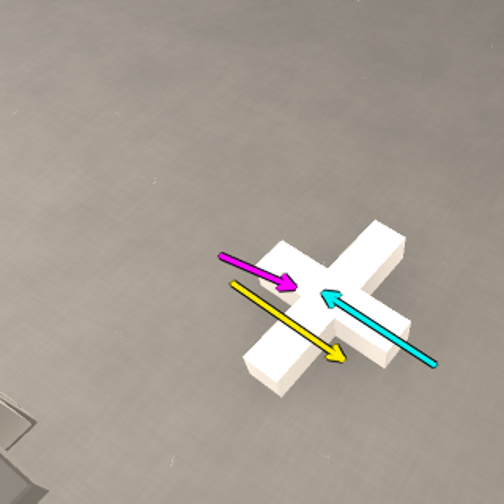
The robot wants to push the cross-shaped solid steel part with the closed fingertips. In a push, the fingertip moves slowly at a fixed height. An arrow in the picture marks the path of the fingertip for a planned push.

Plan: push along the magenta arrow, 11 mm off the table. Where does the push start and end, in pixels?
From (221, 256) to (293, 287)

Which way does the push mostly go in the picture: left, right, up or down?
right

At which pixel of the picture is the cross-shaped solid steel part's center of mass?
(331, 302)

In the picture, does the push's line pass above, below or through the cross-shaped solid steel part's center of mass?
Through it

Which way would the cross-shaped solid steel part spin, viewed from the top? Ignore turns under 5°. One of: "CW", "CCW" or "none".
none
